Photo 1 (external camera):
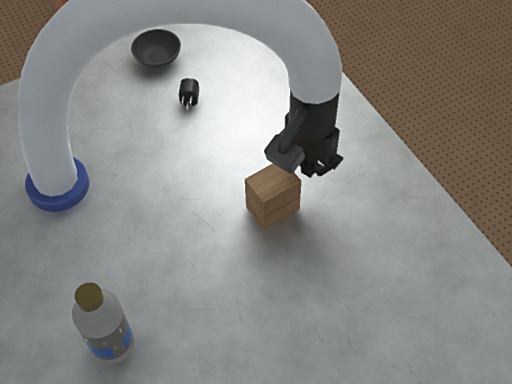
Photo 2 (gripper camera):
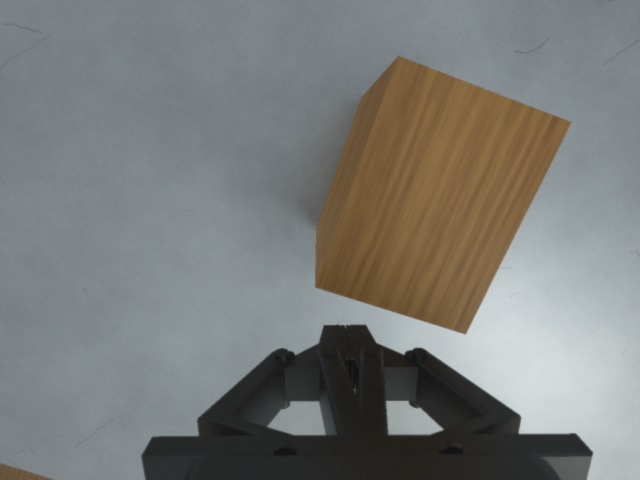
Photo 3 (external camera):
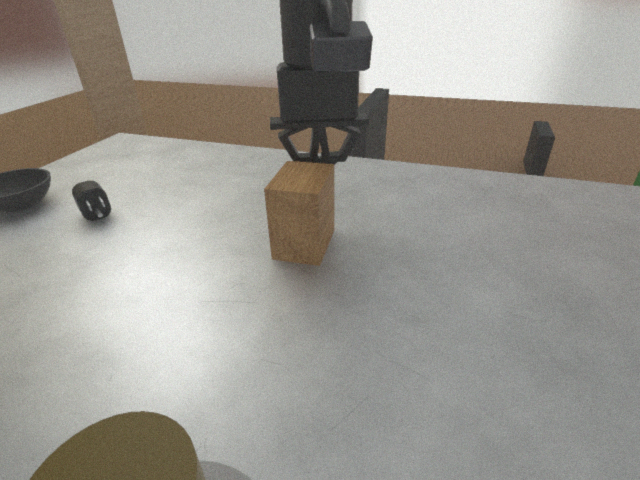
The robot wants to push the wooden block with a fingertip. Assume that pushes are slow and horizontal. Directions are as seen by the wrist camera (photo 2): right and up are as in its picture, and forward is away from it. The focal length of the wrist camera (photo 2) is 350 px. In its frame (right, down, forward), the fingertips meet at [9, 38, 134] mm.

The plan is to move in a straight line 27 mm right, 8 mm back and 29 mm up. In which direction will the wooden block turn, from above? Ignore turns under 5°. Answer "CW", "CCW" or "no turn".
CCW
